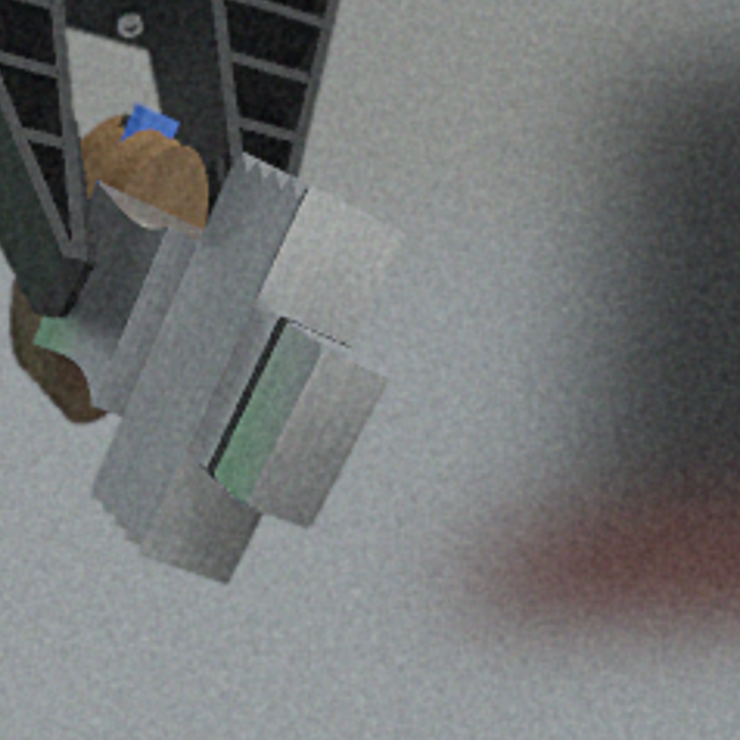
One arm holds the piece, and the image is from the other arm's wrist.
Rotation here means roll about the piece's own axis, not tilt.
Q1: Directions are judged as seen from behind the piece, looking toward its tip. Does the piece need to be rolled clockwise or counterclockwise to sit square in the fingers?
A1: clockwise

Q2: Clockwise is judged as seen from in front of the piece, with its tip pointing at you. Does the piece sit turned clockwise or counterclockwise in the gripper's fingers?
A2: clockwise
